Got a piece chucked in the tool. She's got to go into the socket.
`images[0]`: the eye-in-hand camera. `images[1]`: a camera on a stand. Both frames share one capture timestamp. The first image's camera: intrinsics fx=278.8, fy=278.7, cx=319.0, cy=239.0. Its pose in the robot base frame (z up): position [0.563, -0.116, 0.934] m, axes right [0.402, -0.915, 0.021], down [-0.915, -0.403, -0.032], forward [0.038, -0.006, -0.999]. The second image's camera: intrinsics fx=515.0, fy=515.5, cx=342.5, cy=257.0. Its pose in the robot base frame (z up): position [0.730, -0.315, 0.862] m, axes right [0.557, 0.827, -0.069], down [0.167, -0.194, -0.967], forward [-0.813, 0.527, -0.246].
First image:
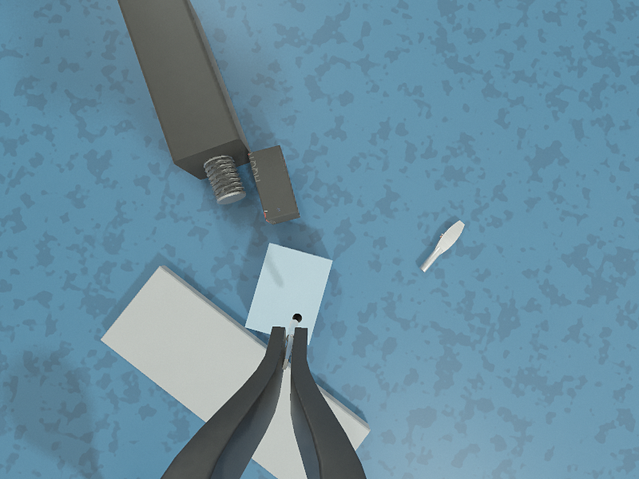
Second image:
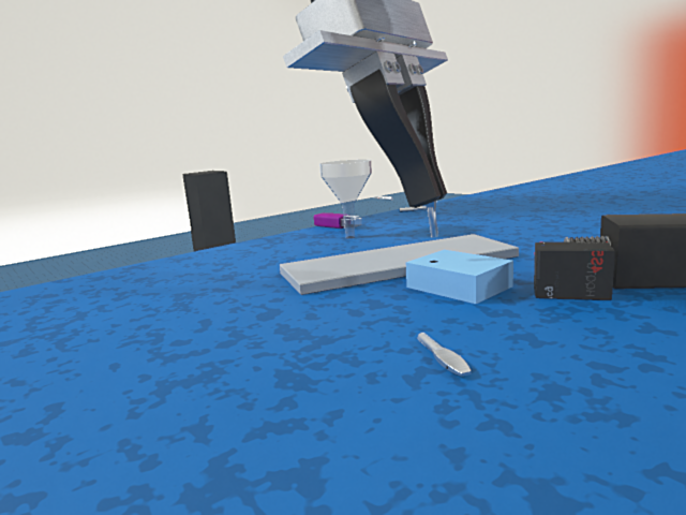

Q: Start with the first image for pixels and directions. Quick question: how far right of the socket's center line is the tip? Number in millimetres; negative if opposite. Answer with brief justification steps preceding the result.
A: Tip at [294, 323], socket at [297, 318]
Gap along the axis ≈ 14.0 mm
Pushed straight in, it lands at [296, 316]
Its miss has a component of 1.3 px left
Scale that way ≈ 1.91 px/mm
Offset = 1.3 / 1.91 = 0.7 mm
Answer: -0.7

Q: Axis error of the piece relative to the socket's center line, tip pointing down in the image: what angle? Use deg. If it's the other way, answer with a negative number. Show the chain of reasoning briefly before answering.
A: Tip at [294, 323]
30 mm back along its center line: [287, 354]
If it were straight, that would be at [288, 345]
The difference has a component of 9.4 px down in the image
At about 2.75 px/mm, that's 9.4 / 2.75 = 3.4 mm
Its tail end leans asin(3.4 / 30) = 7° that way, so its tip points up in the image
Answer: -7

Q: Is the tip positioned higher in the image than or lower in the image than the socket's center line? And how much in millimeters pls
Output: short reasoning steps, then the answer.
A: Tip at [294, 323], socket at [297, 318]
Gap along the axis ≈ 14.0 mm
Pushed straight in, it lands at [296, 316]
Its miss has a component of 1.7 px up in the image
Scale that way ≈ 1.92 px/mm
Offset = 1.7 / 1.92 = 0.9 mm
Answer: Higher, 0.9 mm

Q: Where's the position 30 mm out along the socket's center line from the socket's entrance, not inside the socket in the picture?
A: [293, 336]

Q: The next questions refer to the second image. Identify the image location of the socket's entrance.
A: [433, 261]

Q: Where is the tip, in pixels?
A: [434, 236]

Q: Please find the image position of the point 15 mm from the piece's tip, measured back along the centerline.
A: [431, 209]

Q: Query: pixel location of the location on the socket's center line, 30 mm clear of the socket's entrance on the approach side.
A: [432, 207]

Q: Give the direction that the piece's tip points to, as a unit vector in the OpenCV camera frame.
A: [0.16, 0.97, 0.17]

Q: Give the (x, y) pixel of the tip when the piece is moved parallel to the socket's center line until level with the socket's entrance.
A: [435, 261]
